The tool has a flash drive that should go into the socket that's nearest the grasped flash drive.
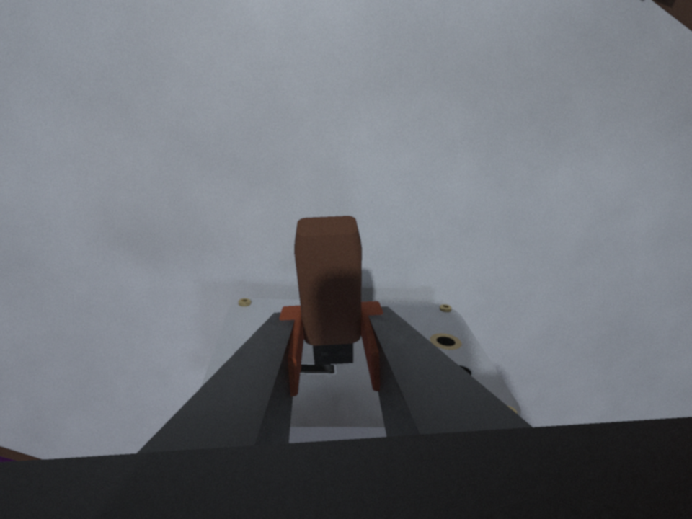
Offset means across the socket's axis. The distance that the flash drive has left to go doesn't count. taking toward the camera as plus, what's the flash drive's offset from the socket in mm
+5.1 mm
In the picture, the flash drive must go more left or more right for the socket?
More left
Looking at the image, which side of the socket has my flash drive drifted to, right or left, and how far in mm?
Right, 5.6 mm
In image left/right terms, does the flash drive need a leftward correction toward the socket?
Yes
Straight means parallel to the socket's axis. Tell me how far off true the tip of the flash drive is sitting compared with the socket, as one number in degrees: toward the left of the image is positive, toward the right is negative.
-4.6°
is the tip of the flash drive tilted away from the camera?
yes
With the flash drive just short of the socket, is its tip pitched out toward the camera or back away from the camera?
Back away from the camera
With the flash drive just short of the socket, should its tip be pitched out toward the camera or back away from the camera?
Out toward the camera
